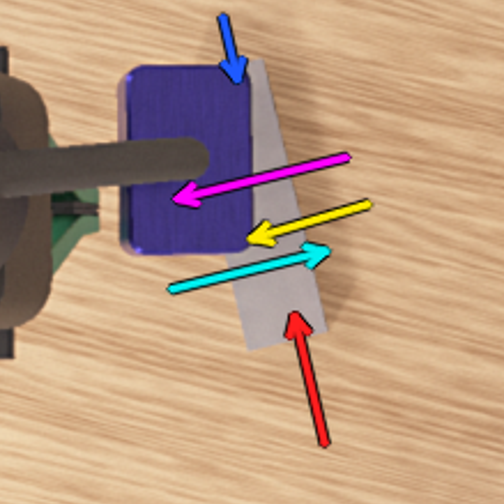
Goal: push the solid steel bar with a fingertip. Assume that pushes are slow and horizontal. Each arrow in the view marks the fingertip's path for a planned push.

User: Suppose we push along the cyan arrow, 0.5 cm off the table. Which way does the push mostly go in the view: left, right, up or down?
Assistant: right

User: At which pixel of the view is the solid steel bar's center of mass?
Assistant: (256, 204)

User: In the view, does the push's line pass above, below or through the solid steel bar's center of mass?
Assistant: Below it

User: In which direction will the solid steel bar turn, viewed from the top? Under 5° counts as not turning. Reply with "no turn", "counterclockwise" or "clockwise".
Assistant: counterclockwise
